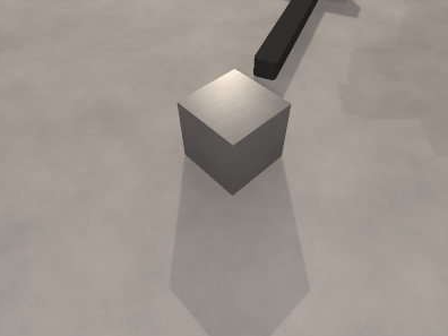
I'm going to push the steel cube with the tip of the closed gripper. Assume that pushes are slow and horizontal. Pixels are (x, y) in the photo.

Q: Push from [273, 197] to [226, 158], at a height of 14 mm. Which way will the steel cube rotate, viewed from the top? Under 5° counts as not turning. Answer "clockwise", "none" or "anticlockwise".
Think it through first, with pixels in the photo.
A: In the photo, it goes mostly left.
The center of mass is at [233, 131]. Projected to the push's height, it's at [233, 139].
The push's line passes below the center of mass.
Pushing left, below the center of mass, turns it clockwise.
Answer: clockwise
